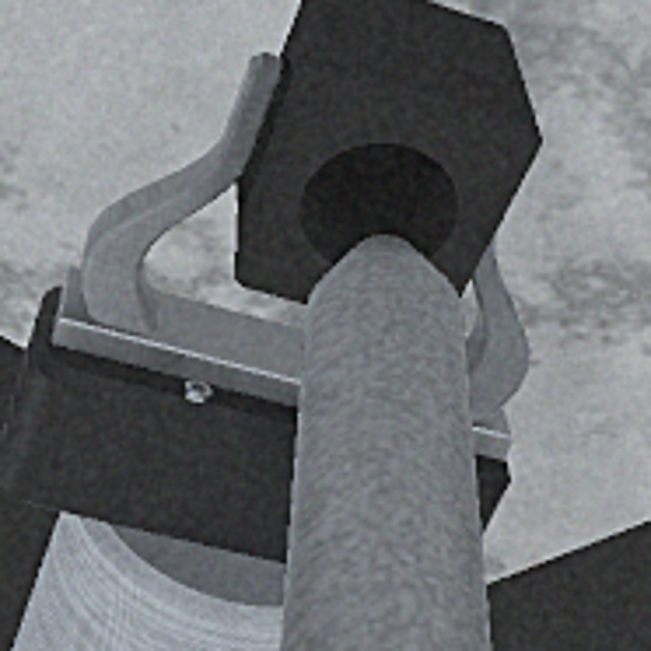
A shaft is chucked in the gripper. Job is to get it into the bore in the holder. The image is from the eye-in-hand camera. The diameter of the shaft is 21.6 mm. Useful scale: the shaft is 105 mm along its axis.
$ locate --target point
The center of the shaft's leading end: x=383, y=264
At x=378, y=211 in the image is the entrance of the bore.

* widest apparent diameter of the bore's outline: 159 px
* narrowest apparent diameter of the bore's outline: 130 px
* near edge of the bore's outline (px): x=371, y=143
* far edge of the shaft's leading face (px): x=387, y=293
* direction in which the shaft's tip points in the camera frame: [0.04, -0.53, 0.85]
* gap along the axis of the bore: 24.8 mm
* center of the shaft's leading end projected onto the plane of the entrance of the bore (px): x=373, y=173
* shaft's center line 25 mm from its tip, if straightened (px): x=396, y=378

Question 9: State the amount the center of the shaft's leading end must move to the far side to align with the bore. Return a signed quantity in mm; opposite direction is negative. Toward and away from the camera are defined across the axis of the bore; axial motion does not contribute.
+7.4

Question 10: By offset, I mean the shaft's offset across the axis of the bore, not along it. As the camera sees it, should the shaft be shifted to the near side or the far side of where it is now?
the far side

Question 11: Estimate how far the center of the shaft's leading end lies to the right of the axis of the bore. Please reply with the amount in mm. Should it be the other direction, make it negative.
-0.1

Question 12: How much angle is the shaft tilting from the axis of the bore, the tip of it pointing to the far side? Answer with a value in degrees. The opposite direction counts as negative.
+2

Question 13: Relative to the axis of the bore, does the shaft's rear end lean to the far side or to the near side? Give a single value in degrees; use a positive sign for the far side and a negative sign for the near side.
-2
